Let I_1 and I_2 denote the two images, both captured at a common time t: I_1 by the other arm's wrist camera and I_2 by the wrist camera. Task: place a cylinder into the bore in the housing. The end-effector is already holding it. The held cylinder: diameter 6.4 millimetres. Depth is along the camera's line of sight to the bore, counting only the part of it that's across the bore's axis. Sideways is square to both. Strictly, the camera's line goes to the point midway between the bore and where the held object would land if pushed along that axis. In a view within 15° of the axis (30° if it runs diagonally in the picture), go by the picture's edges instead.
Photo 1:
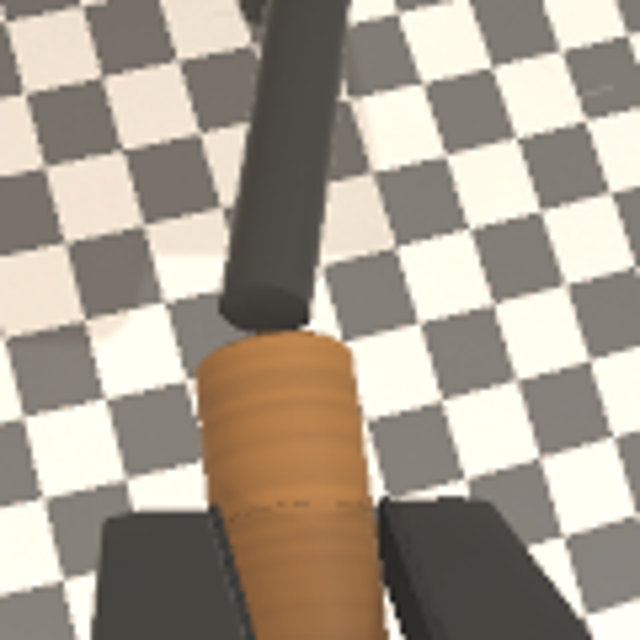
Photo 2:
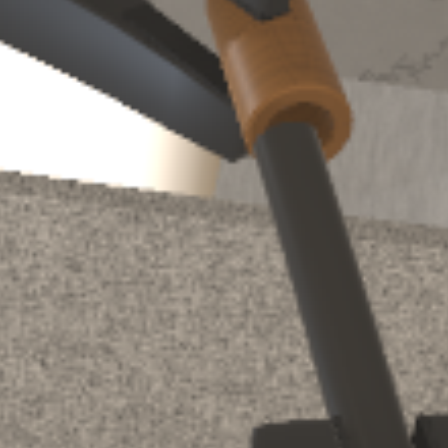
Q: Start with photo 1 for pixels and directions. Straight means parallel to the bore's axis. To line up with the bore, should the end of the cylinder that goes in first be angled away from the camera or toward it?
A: away
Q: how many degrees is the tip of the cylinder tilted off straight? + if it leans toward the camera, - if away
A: +10°
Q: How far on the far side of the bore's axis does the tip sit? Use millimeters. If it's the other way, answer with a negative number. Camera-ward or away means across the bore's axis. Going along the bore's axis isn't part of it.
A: -2.4
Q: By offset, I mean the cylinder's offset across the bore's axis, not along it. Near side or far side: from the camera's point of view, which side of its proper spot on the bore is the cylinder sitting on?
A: Near side
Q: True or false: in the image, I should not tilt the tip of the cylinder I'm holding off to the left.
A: True
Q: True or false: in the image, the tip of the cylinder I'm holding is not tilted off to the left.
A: False
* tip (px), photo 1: [264, 311]
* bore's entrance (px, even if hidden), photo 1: [273, 361]
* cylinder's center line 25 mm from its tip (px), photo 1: [305, 26]
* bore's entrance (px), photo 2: [300, 131]
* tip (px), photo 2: [284, 141]
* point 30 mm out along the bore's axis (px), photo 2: [372, 347]
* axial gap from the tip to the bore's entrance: 2.7 mm
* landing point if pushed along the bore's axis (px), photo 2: [279, 124]
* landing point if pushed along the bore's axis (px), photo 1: [268, 348]
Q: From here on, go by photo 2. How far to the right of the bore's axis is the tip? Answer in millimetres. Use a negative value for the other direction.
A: -1.7
